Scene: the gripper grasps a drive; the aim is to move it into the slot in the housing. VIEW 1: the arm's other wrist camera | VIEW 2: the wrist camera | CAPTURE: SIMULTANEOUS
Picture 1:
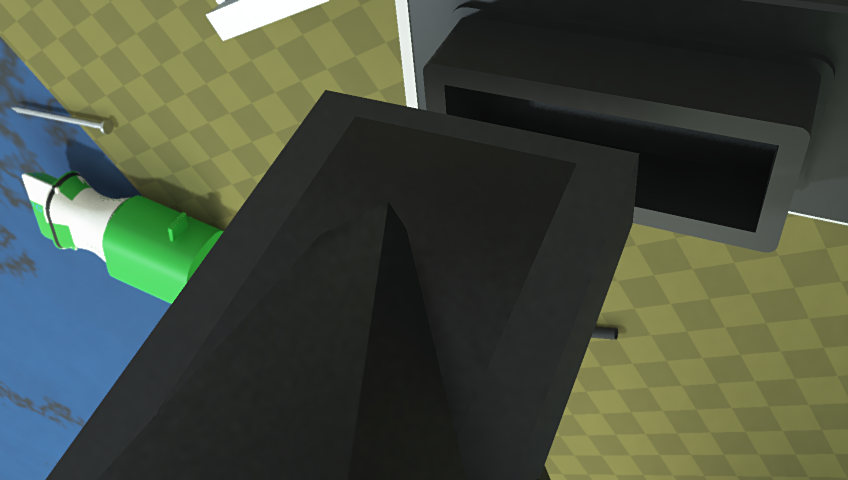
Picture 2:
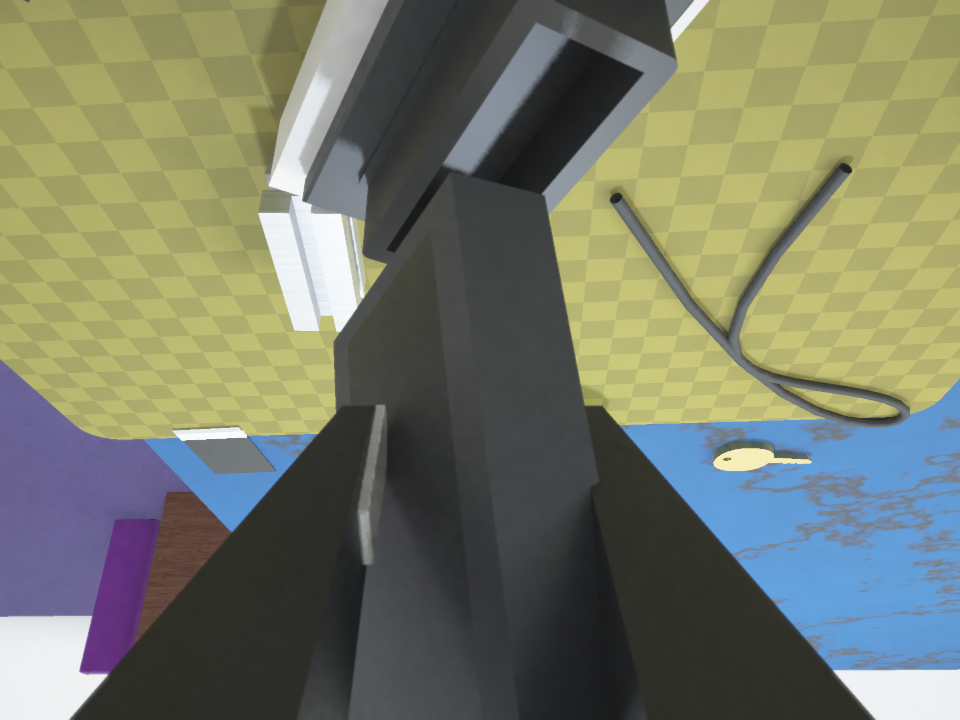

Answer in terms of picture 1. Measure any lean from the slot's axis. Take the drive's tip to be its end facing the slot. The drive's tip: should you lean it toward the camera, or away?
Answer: away

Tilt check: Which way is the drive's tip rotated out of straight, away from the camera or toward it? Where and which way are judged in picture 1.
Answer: The tip is rotated 7° toward the camera.

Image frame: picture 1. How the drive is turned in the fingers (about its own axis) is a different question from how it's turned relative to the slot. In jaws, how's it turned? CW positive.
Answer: +27°

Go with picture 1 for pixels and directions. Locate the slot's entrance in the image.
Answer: [596, 157]

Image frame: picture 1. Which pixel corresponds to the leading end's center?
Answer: [476, 154]

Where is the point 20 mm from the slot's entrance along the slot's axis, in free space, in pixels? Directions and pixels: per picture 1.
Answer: [563, 228]

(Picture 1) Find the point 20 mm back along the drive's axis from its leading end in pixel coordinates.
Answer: [430, 239]

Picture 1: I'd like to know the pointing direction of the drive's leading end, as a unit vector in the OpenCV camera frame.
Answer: [0.40, -0.74, 0.54]

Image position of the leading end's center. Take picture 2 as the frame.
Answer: [426, 276]

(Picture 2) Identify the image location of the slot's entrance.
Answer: [498, 173]

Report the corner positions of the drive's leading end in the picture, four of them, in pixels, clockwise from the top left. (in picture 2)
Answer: [450, 170], [544, 193], [408, 350], [333, 340]

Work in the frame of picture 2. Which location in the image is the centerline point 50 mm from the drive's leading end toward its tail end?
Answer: [452, 545]

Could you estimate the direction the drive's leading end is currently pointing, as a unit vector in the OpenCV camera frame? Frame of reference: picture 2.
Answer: [-0.11, -0.89, 0.45]

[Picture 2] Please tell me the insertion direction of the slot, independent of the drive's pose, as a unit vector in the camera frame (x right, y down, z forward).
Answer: [0.00, -0.86, 0.51]

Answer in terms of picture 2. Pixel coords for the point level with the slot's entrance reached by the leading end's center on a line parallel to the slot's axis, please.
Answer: [427, 224]

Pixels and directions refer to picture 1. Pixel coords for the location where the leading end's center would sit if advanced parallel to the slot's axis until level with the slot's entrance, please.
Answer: [500, 114]
